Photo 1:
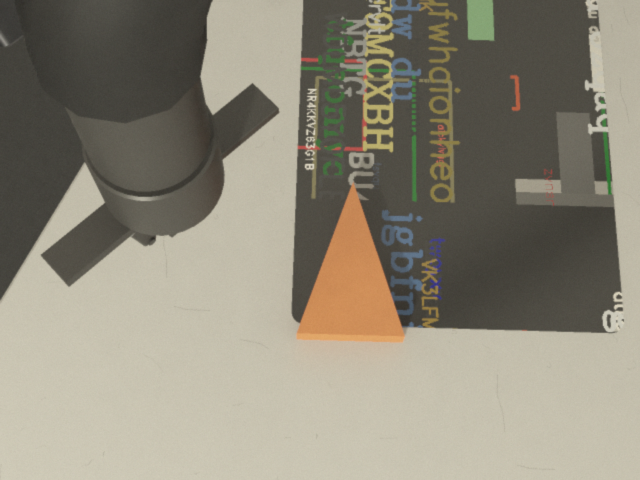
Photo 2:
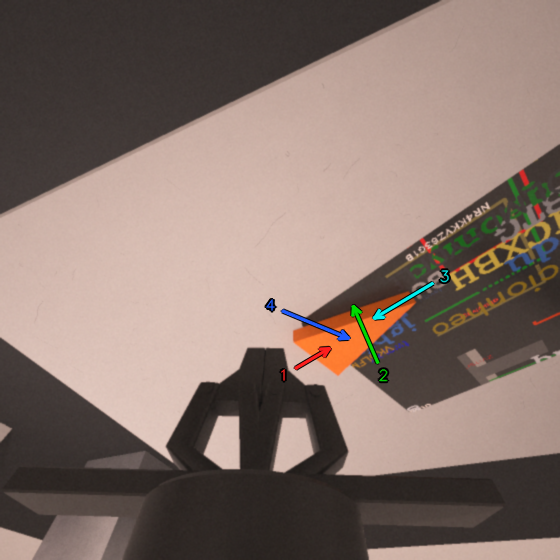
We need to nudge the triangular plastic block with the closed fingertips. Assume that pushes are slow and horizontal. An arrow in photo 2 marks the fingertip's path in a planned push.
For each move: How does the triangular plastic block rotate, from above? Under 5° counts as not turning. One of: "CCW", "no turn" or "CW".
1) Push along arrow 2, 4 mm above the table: CCW
